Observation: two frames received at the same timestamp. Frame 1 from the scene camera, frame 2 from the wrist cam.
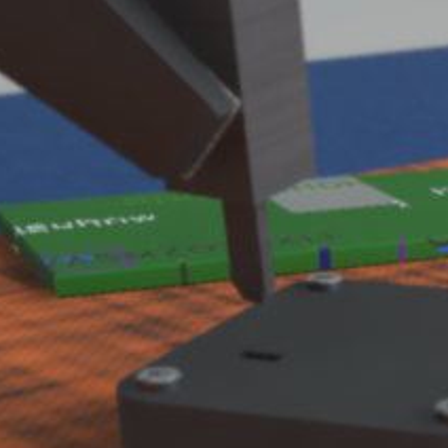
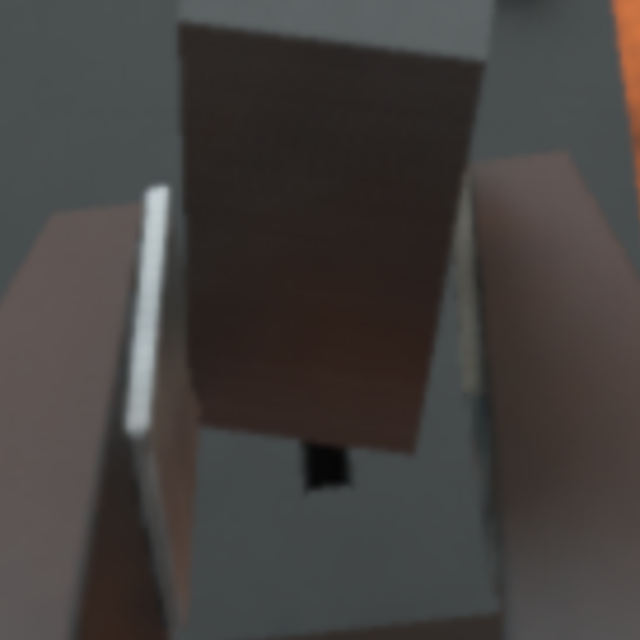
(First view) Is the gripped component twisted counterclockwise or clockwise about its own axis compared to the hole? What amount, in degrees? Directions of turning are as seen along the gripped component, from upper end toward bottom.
13 degrees clockwise
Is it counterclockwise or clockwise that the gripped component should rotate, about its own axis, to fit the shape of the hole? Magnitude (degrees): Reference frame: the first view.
13 degrees counterclockwise
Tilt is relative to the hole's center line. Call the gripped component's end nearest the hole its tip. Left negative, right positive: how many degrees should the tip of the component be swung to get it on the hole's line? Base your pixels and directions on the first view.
-4°
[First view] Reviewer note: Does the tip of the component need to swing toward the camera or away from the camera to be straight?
The tip needs to swing 7° toward the camera.
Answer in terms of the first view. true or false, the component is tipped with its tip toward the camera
false
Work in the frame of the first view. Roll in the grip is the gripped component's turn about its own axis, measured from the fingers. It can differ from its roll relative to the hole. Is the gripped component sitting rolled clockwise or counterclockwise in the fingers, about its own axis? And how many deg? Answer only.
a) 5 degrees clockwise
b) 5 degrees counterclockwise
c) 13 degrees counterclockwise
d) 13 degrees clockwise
d
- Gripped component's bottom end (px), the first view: (255,301)
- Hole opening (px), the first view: (258,355)
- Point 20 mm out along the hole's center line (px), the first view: (249,186)
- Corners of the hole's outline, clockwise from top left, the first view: (234,356), (243,351), (282,355), (274,360)
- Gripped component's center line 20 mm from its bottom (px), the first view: (235,132)
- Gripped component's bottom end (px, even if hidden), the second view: (311,409)
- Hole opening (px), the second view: (324,444)
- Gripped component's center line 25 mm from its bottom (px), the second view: (324,252)
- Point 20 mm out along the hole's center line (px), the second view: (284,333)
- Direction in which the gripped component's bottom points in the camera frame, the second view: [-0.03, 0.39, 0.92]
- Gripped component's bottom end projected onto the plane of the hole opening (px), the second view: (324,444)
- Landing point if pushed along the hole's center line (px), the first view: (258,355)
